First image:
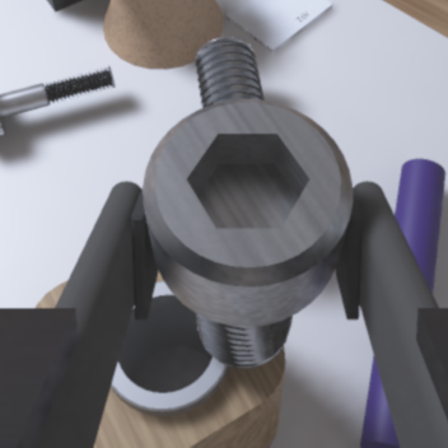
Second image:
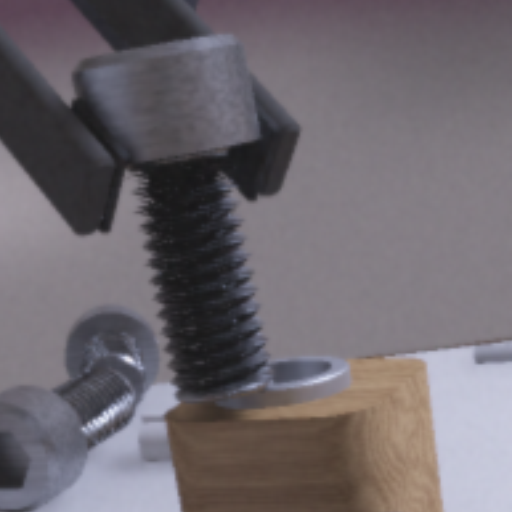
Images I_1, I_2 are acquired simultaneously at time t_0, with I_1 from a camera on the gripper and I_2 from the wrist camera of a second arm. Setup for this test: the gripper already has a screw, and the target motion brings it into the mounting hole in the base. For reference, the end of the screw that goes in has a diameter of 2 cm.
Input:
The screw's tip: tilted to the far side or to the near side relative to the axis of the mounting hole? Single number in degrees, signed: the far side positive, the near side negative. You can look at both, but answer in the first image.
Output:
3

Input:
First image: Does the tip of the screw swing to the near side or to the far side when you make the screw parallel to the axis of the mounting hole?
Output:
Near side

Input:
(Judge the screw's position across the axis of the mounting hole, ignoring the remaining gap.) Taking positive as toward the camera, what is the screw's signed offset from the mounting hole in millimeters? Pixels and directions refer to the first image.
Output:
-1.5 mm

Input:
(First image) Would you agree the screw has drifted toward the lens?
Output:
No
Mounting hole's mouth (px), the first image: (165, 341)
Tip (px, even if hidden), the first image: (243, 322)
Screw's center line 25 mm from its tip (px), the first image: (245, 277)
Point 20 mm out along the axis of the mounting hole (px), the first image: (157, 303)
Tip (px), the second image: (225, 390)
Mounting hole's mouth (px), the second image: (280, 372)
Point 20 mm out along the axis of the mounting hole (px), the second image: (265, 271)
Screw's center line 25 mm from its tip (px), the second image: (198, 259)
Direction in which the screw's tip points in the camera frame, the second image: [0.17, 0.94, 0.31]
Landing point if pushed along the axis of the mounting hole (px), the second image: (225, 394)
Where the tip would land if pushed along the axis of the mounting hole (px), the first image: (243, 324)

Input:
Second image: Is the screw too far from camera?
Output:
No

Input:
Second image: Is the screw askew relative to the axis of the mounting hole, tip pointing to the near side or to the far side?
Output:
Near side

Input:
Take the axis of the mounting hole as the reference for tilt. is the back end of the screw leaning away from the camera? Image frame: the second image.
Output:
yes
